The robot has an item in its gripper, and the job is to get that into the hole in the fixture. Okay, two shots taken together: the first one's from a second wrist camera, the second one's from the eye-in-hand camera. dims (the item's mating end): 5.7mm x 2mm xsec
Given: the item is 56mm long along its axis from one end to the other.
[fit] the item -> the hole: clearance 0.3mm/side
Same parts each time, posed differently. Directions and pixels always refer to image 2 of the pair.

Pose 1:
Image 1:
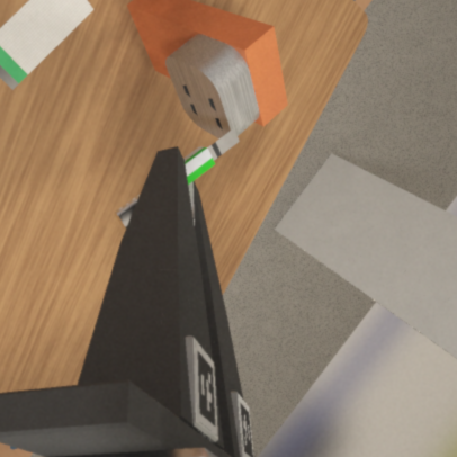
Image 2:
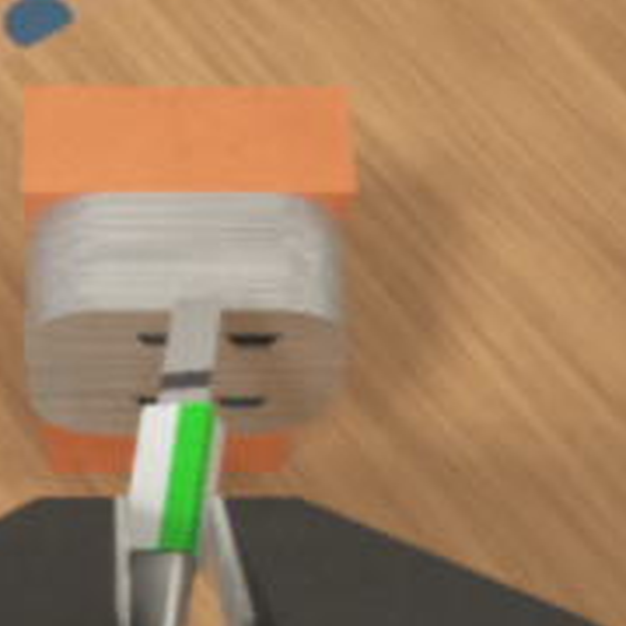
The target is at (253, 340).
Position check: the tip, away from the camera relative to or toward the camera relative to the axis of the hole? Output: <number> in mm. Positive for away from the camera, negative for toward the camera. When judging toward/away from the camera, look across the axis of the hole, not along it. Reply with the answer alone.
-18.5

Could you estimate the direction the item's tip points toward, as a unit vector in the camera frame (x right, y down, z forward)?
[0.15, -0.90, 0.41]

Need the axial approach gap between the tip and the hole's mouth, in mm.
5.1 mm

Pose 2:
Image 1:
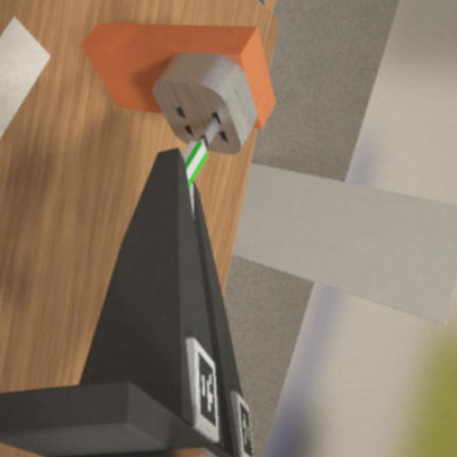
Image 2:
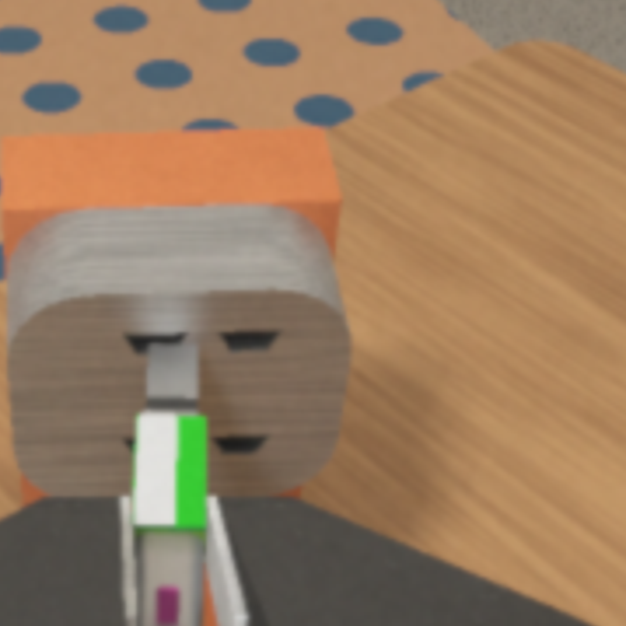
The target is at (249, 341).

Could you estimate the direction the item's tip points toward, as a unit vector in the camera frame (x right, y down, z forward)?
[0.05, -0.71, 0.70]

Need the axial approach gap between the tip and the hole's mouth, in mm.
0.4 mm
